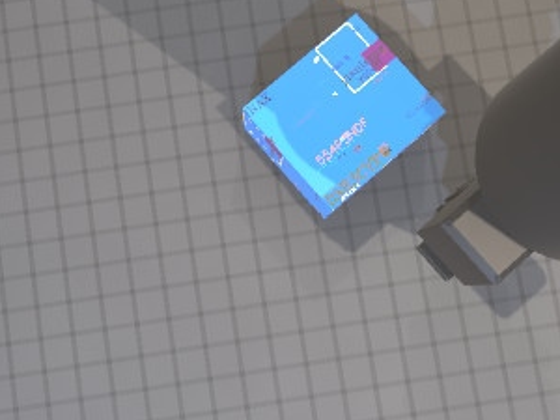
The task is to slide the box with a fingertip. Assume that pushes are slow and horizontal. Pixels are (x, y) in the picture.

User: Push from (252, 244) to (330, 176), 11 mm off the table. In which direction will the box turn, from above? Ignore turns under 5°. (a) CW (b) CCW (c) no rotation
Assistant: b
